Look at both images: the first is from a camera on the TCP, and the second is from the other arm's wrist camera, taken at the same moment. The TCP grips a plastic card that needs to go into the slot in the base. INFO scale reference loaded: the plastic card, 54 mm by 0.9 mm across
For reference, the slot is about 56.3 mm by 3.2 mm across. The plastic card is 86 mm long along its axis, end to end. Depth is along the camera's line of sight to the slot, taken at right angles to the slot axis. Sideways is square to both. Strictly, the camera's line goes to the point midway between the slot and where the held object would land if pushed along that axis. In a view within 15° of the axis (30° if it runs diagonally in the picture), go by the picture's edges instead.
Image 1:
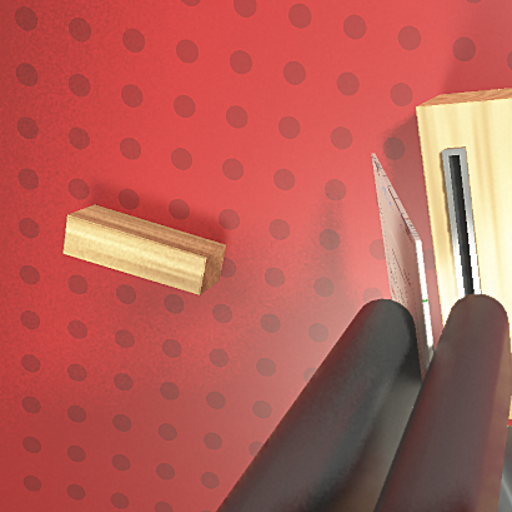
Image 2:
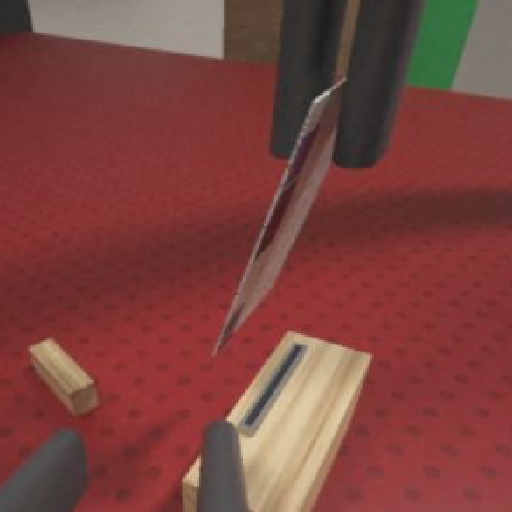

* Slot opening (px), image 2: (275, 381)

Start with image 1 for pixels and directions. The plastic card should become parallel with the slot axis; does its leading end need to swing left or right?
Right

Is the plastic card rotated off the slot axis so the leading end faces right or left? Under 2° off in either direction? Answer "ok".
Left
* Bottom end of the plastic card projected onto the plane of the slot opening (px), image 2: (241, 359)
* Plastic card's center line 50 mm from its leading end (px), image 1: (409, 316)
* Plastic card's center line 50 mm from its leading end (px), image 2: (295, 204)
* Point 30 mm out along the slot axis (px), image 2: (285, 320)
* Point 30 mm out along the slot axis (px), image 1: (451, 278)
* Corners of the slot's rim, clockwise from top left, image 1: (448, 155), (459, 154), (479, 335), (469, 336)
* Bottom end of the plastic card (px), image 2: (245, 317)
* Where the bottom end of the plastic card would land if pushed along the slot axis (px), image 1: (401, 232)
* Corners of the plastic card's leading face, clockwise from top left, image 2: (270, 286), (272, 287), (215, 354), (213, 353)
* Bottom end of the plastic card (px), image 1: (386, 251)
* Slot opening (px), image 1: (464, 249)
